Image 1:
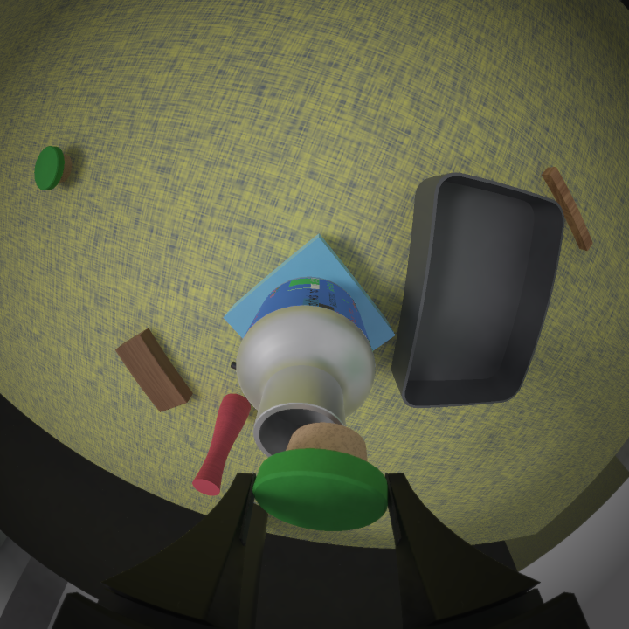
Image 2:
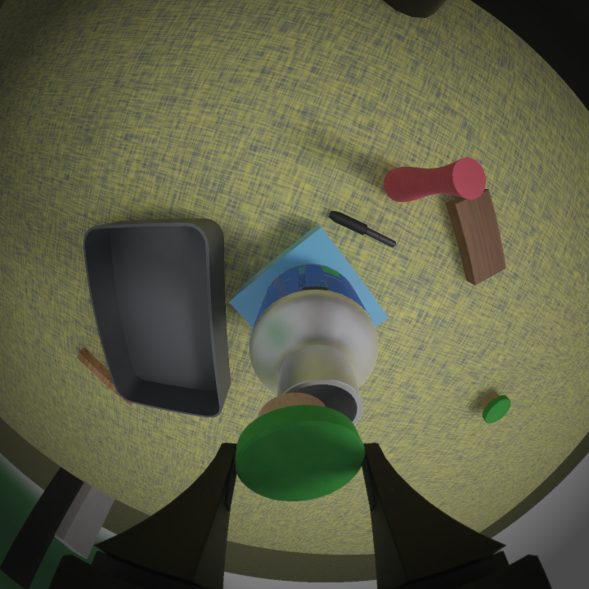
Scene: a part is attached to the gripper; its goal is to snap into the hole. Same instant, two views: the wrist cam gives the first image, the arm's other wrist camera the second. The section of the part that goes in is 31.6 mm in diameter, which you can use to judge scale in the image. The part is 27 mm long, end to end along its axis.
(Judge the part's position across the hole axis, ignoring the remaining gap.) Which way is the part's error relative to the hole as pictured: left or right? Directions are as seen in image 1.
Right
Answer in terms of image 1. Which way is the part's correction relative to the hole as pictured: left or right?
Left
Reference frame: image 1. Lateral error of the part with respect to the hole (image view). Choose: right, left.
Right
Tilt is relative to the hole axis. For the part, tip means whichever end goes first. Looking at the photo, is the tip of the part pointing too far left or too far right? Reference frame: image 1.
It's pointing too far right.
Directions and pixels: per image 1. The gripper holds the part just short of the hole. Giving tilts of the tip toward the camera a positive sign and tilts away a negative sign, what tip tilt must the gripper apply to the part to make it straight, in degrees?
-5°
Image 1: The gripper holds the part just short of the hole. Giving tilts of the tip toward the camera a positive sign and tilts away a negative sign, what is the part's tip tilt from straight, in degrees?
+5°
